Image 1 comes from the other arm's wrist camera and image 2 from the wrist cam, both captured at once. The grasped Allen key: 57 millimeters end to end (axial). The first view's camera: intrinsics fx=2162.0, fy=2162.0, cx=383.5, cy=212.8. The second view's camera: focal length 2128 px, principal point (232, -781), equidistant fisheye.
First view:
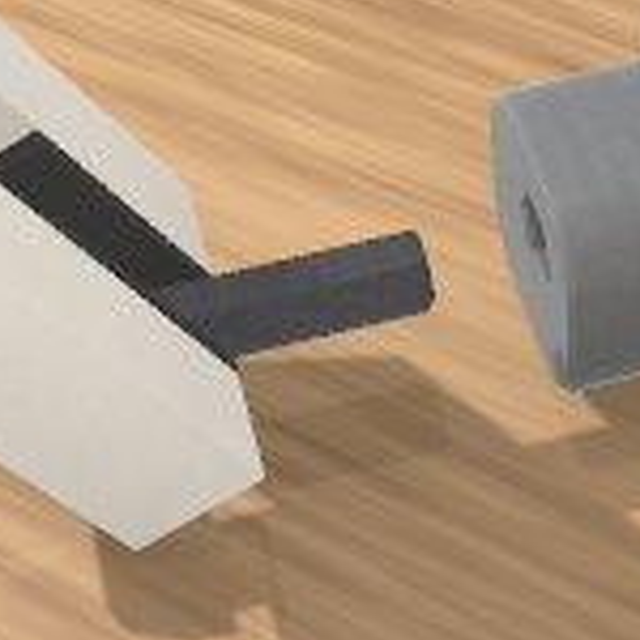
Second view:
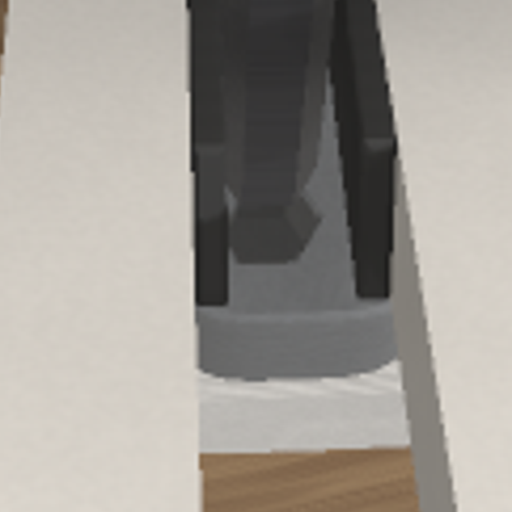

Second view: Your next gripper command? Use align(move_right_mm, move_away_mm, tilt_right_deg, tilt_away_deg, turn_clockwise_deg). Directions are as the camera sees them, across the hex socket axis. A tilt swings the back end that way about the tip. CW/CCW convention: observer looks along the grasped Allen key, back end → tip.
align(0.1, -0.1, 0, 0, 0)
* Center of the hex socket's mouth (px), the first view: (536, 241)
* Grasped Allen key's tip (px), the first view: (425, 269)
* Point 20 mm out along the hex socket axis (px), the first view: (350, 286)
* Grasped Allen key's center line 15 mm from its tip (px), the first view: (284, 303)
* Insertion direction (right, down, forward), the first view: [0.97, -0.23, 0.12]
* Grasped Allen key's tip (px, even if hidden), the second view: (265, 168)
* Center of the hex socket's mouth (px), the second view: (264, 217)
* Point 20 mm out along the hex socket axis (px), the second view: (268, 135)
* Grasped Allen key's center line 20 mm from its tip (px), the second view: (271, 76)
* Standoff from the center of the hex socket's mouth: 12.0 mm
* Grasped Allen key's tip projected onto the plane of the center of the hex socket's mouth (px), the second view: (262, 216)
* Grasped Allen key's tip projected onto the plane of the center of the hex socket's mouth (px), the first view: (536, 243)
